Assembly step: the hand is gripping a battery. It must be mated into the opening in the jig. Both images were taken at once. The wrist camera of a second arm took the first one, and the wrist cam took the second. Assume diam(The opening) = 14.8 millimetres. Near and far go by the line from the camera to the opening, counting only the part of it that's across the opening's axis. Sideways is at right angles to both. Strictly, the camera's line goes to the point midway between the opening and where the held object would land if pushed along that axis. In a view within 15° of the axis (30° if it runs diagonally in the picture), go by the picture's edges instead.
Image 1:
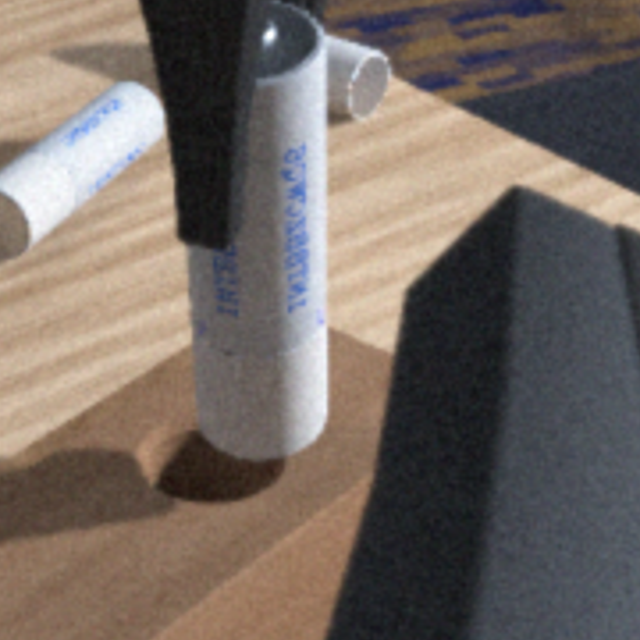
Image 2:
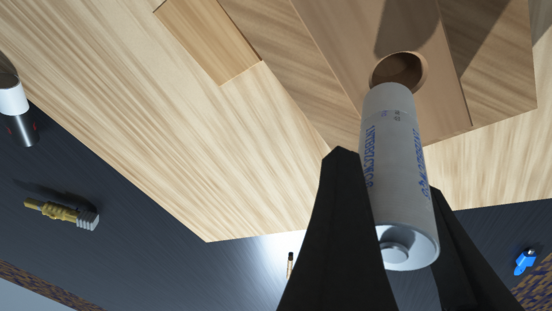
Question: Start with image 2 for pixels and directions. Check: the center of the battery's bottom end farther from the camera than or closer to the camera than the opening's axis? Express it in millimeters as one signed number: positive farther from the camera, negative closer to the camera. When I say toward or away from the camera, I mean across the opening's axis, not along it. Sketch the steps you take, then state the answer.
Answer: Image 2: tip at (387, 103), opening at (397, 77)
Image 1: tip at (261, 415), opening at (211, 458)
Let g be the gap along the axis, d the offset away from image 2's camera, and s the offset to the right in image 2
s ≈ -4.9 mm
In image 2 it looks 6.1 mm out along the axis: 0.55 g + 0.83 d + 0.04 s = 6.1
In image 1 it looks 4.7 mm out along the axis: 0.81 g + 0.41 d + 0.42 s = 4.7
Solving: g = 6.8 mm, d = 3.1 mm
Answer: +3.1

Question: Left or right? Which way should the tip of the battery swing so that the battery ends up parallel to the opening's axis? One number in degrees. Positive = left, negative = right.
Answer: +6

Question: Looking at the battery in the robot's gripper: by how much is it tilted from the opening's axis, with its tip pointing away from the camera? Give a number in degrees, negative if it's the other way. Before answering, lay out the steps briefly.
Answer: If it were straight, the battery would be seen about 37° from end-on
It's seen about 29° from end-on
Its rear end leans 37 - 29 = 8° closer to the camera, so its tip points farther from the camera
Answer: +8

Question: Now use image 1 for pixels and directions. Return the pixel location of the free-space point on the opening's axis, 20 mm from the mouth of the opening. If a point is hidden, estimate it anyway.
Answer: (211, 307)

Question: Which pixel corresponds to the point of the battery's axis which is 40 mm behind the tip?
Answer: (251, 124)

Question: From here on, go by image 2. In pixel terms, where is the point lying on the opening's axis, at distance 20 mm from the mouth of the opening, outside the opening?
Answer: (412, 118)

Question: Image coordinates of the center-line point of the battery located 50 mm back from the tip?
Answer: (392, 249)

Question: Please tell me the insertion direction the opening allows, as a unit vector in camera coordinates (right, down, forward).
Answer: [0.11, -0.72, 0.68]

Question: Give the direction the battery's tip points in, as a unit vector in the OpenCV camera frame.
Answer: [0.27, -0.64, 0.72]

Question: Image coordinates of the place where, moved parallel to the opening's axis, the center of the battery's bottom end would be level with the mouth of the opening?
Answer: (383, 91)

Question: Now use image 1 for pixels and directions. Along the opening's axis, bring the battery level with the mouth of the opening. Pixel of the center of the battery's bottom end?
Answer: (260, 465)
